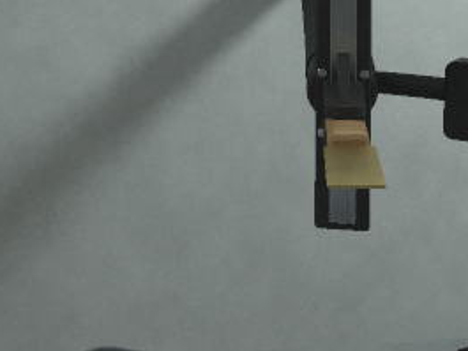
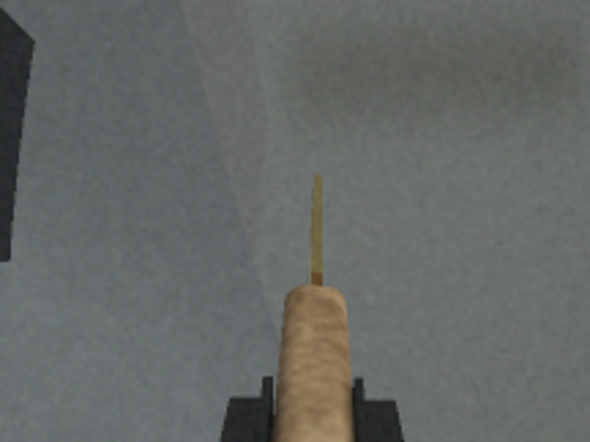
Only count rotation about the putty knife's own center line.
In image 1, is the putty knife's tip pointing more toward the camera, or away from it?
toward
